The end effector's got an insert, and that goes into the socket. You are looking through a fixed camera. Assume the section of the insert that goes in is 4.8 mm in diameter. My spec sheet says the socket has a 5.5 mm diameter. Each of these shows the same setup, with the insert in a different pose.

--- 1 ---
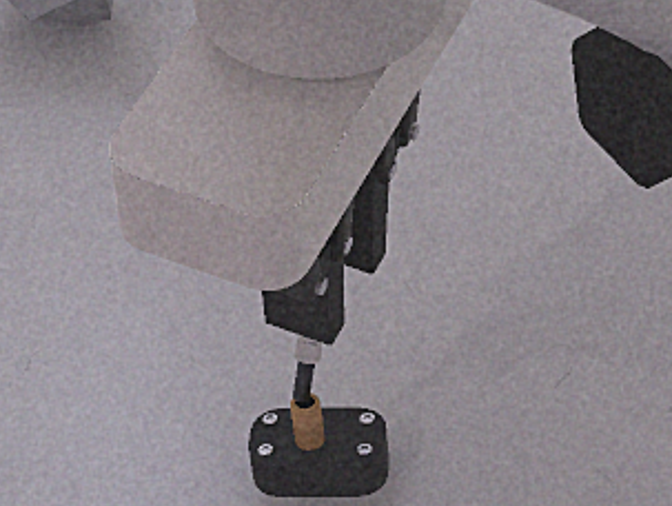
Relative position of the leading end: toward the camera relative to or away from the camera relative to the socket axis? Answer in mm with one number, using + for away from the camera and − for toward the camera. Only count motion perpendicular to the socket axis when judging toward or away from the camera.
1
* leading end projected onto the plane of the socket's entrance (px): (301, 400)

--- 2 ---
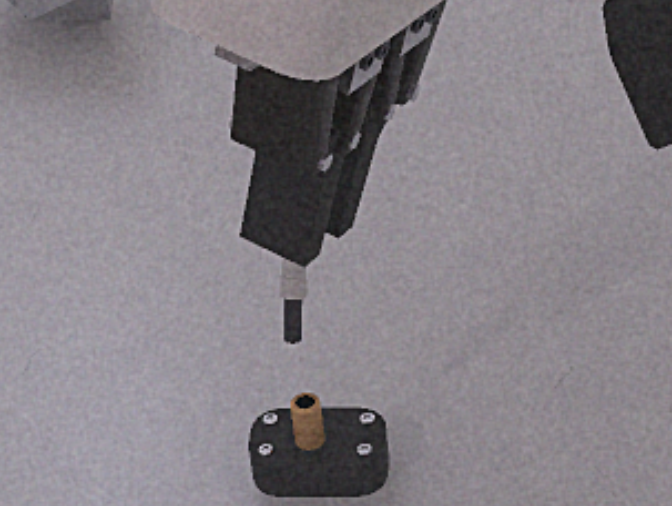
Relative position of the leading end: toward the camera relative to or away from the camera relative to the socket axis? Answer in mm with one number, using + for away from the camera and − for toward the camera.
-2
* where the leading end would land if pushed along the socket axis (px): (301, 407)

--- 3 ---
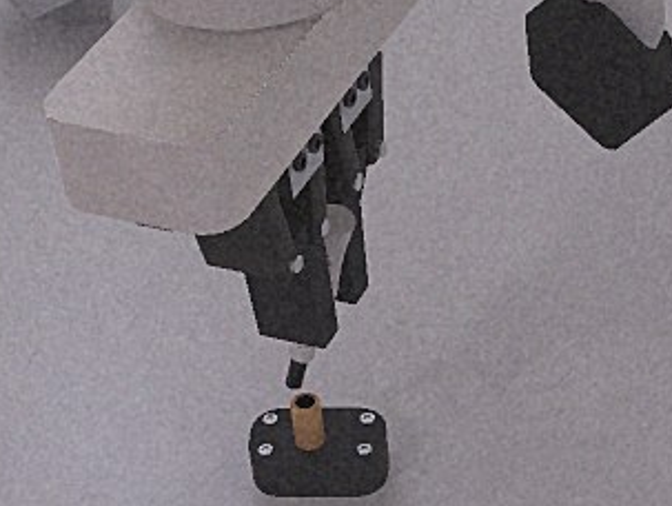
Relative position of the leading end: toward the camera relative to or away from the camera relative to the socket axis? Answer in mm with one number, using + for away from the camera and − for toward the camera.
6
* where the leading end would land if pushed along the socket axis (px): (294, 390)

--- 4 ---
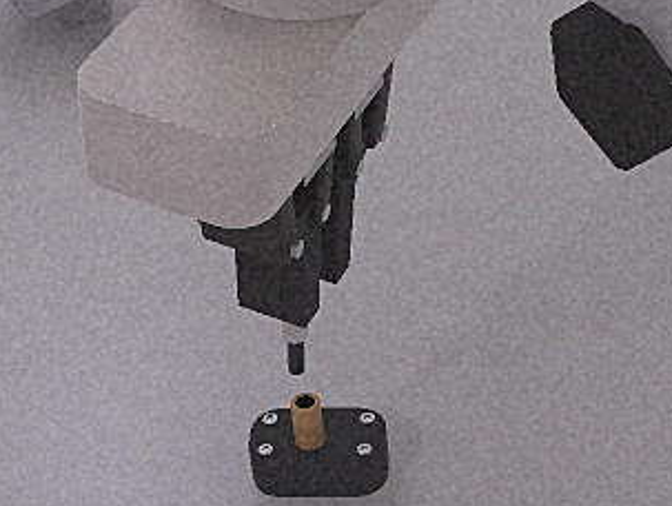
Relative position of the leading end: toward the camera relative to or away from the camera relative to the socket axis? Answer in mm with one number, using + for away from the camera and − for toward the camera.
3
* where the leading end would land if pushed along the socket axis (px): (300, 395)

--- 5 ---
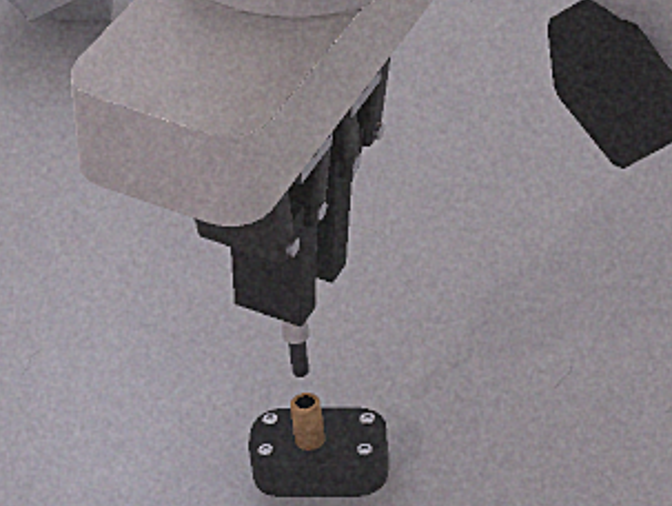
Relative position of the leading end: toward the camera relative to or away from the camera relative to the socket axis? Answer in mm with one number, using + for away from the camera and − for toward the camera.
0
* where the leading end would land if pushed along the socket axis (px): (305, 402)

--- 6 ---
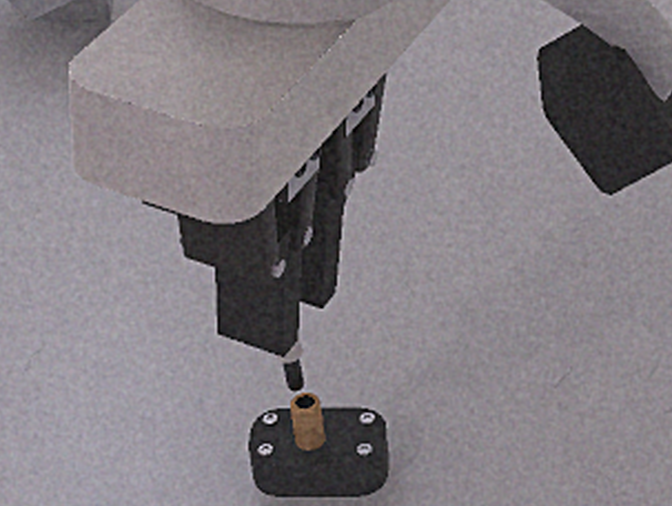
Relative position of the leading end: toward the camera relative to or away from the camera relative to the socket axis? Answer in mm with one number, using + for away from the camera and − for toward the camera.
3
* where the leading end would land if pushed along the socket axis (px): (297, 396)

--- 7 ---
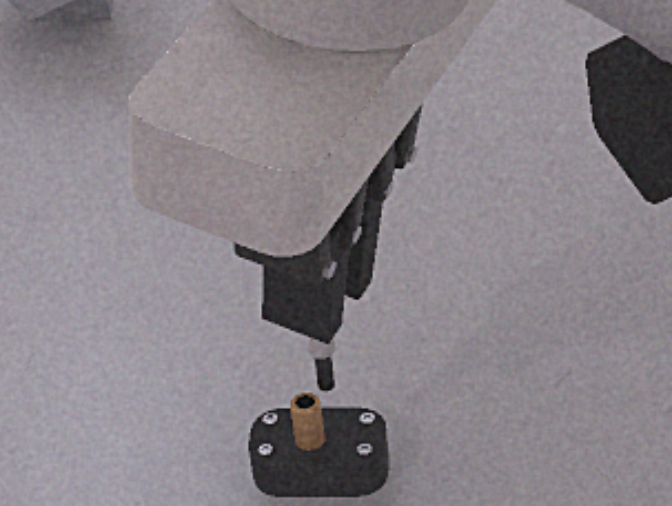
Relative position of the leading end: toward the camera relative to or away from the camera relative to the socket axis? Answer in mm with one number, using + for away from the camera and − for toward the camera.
3
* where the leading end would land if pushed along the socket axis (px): (327, 392)

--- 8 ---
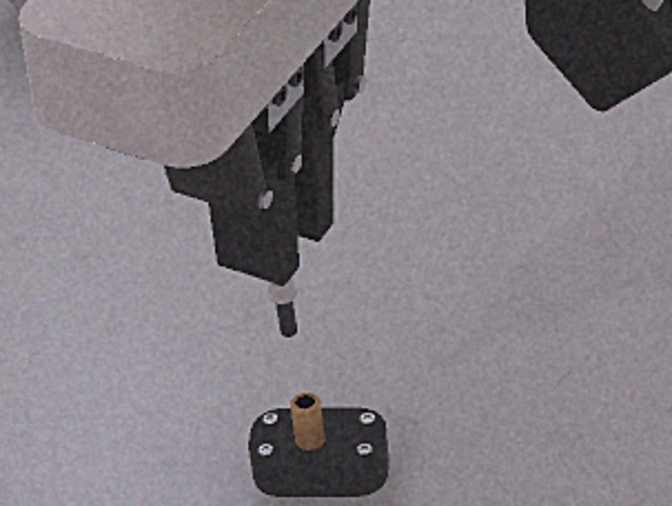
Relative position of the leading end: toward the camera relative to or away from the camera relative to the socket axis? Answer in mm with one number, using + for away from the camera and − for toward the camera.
1
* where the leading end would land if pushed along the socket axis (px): (298, 401)
